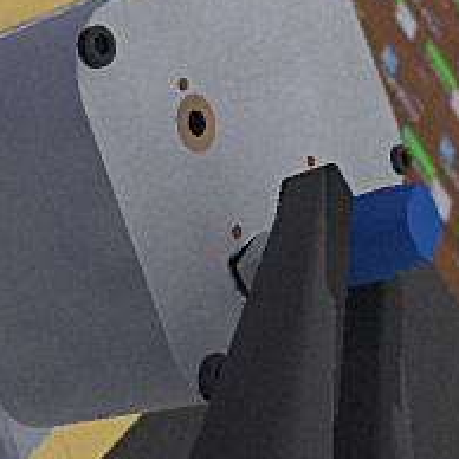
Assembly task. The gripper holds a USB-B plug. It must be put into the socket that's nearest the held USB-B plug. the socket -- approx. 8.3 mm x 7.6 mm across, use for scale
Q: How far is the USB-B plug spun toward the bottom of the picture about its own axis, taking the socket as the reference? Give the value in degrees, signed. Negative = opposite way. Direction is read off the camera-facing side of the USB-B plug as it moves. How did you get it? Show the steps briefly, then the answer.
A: Across its tip, its midline runs from [245, 250] to [265, 289]
Matched to the socket, that would run from [246, 248] to [264, 291]
So it's rolled about 8° toward the bottom of the picture
Final answer: 8

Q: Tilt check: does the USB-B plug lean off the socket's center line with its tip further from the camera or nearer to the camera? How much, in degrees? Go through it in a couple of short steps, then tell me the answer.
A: Tip at [255, 270]
30 mm back along its center line: [417, 221]
If it were straight, that would be at [417, 235]
The difference has a component of 3.5 px further from the camera
At about 3.18 px/mm, that's 3.5 / 3.18 = 1.1 mm
Its back end leans asin(1.1 / 30) = 2° that way, so its tip points nearer to the camera
Final answer: 2 degrees nearer

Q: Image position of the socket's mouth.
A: [250, 270]

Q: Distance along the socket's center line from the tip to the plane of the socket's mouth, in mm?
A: 2.0 mm

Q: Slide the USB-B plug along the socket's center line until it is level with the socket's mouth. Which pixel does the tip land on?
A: [245, 272]

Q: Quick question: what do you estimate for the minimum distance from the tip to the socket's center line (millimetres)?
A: 1.2

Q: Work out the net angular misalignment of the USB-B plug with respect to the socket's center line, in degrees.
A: 4
